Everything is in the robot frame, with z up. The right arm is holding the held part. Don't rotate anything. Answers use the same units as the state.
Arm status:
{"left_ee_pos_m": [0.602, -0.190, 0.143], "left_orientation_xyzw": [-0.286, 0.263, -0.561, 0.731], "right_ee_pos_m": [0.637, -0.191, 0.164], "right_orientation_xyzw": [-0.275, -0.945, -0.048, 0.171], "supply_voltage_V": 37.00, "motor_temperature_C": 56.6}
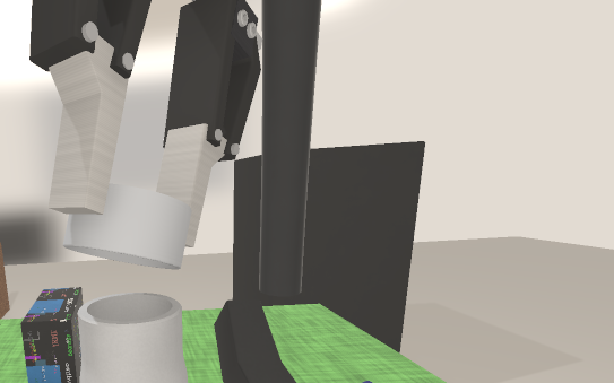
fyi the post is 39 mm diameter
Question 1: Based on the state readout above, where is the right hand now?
[0.637, -0.191, 0.164]
